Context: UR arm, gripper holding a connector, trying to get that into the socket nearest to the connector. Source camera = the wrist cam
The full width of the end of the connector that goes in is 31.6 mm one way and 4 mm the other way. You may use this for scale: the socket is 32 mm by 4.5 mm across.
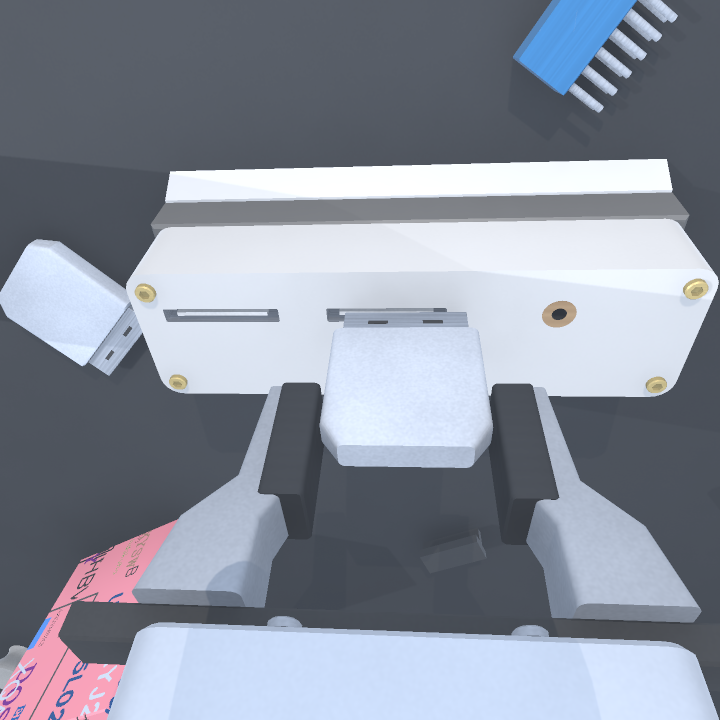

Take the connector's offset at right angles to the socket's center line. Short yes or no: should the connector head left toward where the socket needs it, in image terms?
Yes
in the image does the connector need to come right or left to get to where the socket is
left
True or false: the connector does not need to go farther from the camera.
False
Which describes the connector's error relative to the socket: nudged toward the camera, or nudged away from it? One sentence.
It's nudged toward the camera.
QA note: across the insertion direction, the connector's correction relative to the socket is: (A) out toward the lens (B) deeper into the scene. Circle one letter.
B
